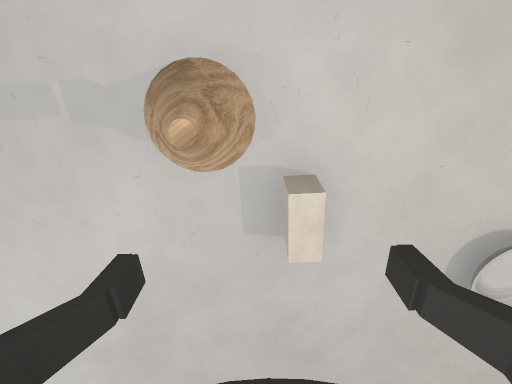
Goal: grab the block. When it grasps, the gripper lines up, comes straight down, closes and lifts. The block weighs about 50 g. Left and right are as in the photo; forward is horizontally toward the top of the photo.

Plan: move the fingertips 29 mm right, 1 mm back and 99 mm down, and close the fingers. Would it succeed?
Yes
